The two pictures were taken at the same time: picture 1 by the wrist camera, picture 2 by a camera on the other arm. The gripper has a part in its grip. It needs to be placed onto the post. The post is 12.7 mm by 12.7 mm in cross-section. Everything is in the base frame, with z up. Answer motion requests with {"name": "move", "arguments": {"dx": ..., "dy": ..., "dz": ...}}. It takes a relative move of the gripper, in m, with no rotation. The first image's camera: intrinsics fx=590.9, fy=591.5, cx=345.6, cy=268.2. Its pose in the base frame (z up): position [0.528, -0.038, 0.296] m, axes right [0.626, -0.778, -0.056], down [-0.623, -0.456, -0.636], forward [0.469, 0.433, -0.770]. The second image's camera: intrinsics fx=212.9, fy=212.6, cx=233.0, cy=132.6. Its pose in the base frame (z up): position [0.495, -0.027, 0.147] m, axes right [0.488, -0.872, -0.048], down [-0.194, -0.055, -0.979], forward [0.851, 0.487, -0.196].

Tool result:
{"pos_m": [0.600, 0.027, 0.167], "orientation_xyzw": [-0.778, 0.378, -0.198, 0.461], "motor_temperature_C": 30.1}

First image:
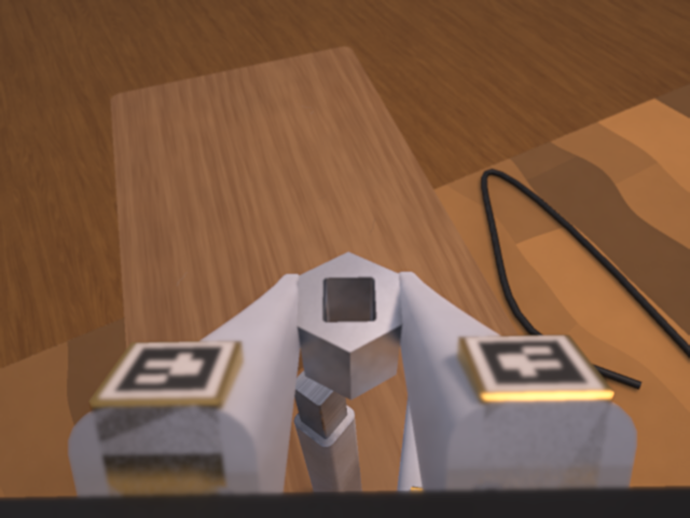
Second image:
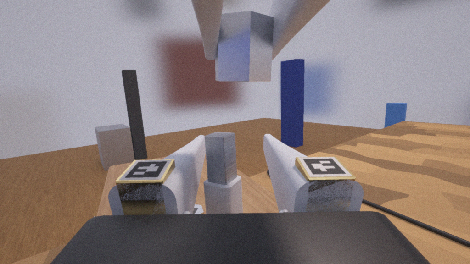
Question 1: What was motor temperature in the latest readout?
30.1 C

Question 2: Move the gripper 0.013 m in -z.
{"name": "move", "arguments": {"dx": 0.000, "dy": 0.000, "dz": -0.013}}
